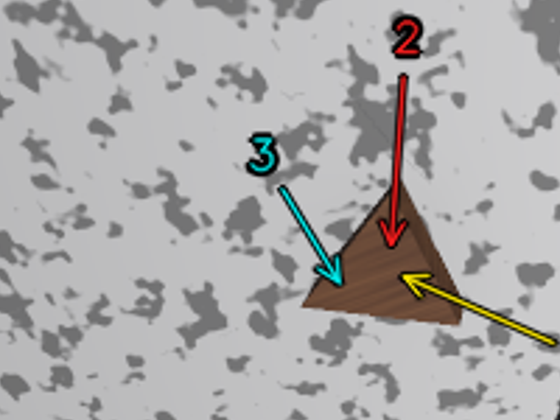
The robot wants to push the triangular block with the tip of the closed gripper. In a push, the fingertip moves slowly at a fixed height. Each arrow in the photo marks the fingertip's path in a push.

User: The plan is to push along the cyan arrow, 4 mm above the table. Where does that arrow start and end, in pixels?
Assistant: From (282, 188) to (338, 282)

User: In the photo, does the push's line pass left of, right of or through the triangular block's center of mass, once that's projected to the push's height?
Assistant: Left of it

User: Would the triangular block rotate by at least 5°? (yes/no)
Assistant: yes
